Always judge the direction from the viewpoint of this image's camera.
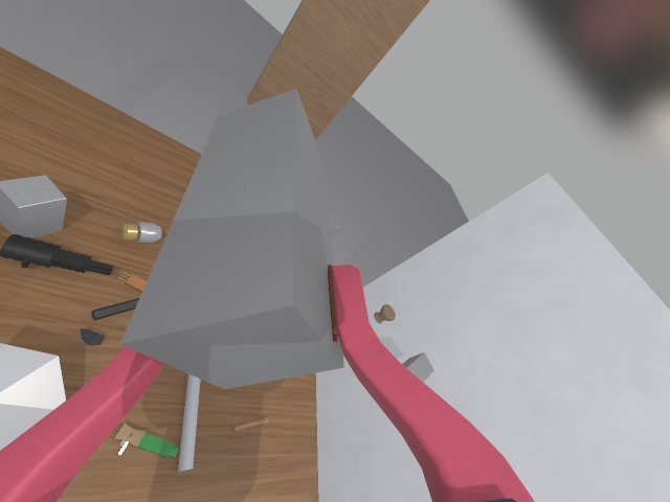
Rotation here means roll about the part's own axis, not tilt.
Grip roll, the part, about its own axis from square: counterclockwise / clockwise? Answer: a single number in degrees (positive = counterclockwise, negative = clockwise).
17
